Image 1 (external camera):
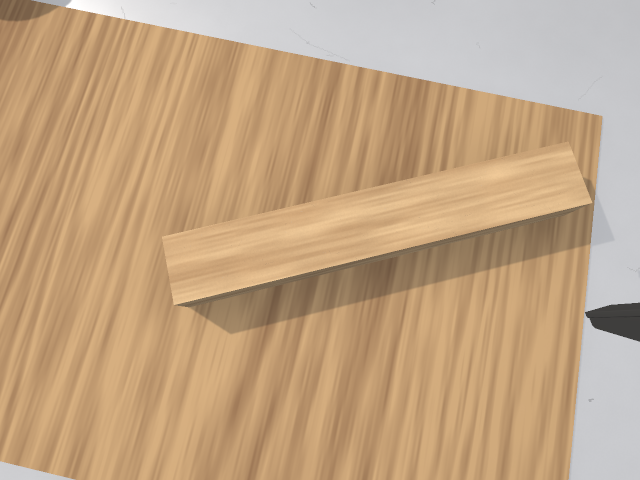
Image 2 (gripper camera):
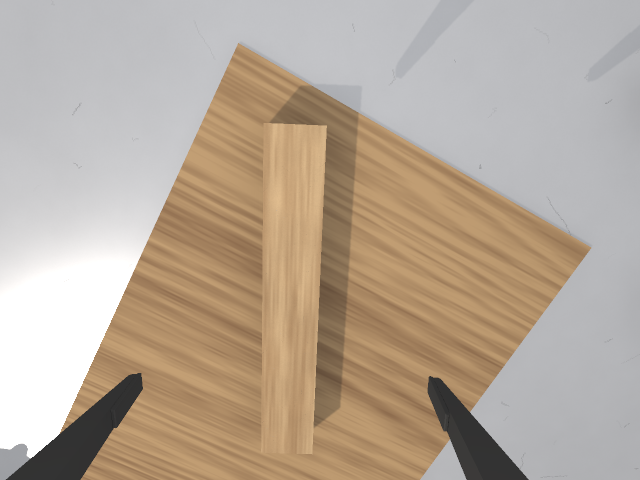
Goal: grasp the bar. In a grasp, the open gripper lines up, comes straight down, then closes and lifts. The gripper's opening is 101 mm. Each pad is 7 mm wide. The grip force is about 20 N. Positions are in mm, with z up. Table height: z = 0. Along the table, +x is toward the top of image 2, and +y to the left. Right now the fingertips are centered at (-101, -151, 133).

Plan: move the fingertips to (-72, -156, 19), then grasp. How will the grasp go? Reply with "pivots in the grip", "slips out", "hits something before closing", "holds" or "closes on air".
holds
